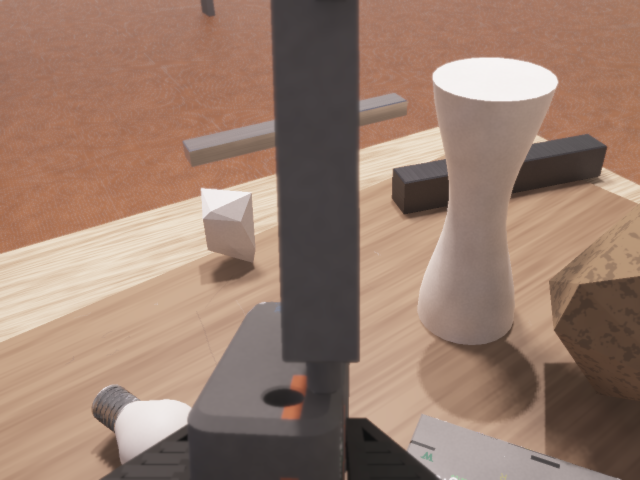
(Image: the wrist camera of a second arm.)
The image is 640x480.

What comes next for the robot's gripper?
Shift the held part 0.0056 m to the left. Then push it straight in.

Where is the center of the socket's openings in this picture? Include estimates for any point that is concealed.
(296, 354)

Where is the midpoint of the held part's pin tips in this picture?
(328, 348)

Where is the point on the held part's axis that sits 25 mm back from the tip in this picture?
(326, 202)

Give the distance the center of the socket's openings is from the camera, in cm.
10.4 cm

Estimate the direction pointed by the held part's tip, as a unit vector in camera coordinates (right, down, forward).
[0.02, 0.98, 0.21]

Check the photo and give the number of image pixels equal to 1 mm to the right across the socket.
5.9

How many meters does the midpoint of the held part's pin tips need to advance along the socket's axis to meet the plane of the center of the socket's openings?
0.0012 m

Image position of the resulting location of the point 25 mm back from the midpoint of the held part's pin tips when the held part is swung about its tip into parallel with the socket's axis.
(330, 202)

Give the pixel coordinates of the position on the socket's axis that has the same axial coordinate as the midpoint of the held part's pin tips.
(296, 347)

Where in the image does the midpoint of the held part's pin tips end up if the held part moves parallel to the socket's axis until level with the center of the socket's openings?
(328, 355)
